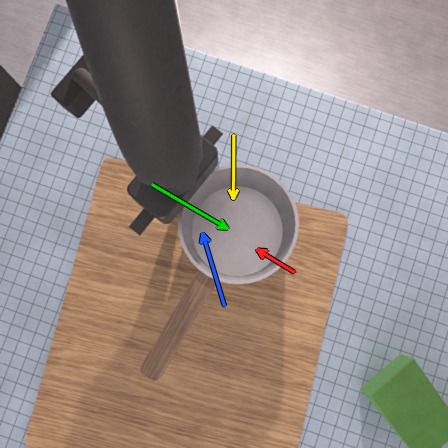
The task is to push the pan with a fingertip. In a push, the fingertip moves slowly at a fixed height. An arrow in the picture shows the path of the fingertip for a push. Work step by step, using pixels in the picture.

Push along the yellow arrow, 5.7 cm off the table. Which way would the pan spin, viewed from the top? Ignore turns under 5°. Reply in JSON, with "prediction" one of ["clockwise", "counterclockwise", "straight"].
Center of mass: (234, 234)
Path: (233, 135) to (233, 198)
Looking along the push, its line passes 0.1 cm right of the center of mass.
That leaves almost no lever to turn it.
Answer: {"prediction": "straight"}
